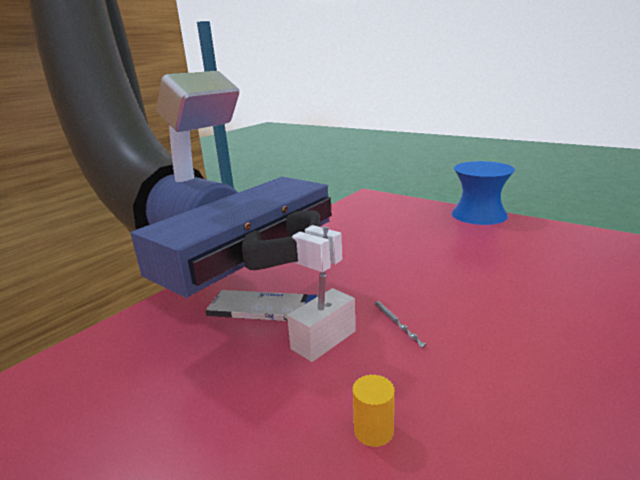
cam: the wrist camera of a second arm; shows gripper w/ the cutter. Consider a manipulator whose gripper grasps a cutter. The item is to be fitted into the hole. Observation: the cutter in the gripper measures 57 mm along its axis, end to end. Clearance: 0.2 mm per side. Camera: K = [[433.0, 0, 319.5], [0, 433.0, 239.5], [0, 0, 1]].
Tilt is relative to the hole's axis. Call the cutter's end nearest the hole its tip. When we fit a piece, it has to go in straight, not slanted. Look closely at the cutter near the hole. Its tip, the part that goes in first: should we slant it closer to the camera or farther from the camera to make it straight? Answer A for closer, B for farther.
A
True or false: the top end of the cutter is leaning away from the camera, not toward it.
False
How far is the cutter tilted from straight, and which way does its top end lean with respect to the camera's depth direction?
2 degrees, top end toward the camera
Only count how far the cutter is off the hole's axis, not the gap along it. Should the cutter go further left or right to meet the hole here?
right
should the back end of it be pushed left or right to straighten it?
left
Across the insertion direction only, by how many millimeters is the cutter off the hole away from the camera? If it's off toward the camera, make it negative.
-5 mm
